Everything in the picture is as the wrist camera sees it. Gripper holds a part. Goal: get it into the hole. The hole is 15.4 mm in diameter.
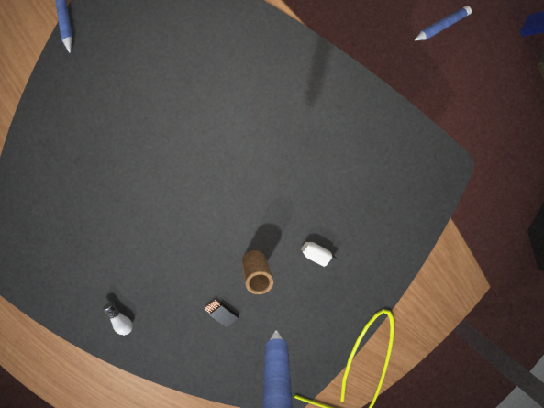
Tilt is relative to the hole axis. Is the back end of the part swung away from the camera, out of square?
No
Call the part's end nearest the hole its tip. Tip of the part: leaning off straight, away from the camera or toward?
Away
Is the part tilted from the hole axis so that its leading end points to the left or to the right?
right
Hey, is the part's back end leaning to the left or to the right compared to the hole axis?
left
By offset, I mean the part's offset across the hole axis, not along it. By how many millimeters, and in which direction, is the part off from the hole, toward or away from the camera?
27.5 mm toward the camera
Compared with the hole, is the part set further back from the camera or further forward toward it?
Further forward
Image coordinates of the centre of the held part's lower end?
[276, 331]
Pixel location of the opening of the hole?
[259, 283]
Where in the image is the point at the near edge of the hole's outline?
[257, 275]
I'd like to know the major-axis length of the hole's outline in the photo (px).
20
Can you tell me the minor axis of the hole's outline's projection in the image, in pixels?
16
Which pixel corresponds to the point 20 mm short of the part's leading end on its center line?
[276, 358]
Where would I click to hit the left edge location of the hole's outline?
[249, 285]
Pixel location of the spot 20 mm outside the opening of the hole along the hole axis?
[263, 298]
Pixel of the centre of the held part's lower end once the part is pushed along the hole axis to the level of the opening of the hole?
[254, 252]
